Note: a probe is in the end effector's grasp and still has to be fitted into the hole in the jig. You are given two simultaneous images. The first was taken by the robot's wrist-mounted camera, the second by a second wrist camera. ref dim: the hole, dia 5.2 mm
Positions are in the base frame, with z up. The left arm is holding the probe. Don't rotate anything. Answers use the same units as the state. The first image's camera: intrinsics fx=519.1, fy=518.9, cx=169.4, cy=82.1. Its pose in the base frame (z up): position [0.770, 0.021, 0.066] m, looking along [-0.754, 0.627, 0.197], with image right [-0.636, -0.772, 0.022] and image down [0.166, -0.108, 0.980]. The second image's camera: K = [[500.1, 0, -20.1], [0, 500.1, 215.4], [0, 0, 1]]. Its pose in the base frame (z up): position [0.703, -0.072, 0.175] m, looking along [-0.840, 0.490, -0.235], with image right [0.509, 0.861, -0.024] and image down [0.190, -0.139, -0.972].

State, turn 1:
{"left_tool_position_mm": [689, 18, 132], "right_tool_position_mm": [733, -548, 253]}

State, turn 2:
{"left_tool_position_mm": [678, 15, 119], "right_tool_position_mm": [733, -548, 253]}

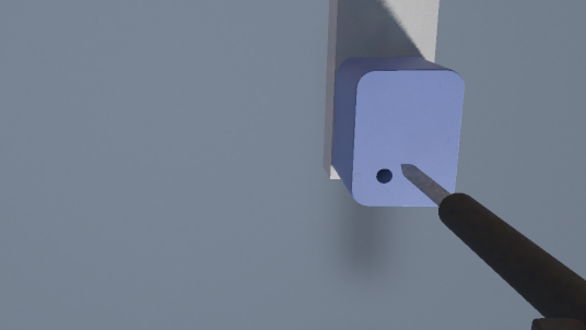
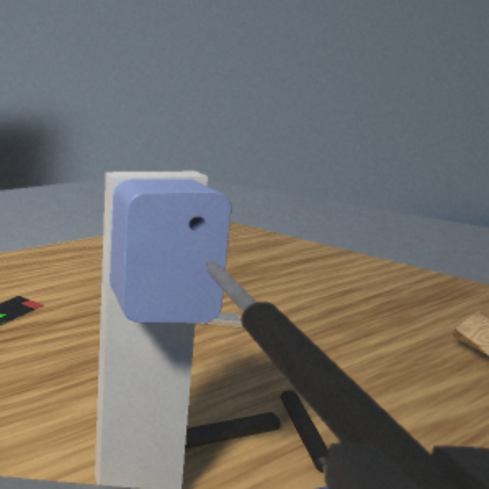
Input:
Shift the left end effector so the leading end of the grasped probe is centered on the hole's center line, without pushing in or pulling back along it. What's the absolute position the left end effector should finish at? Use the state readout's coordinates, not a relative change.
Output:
[678, 16, 128]
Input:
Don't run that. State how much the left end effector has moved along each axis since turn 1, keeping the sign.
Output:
[-11, -3, -13]
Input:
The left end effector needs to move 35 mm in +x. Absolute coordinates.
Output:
[713, 15, 119]
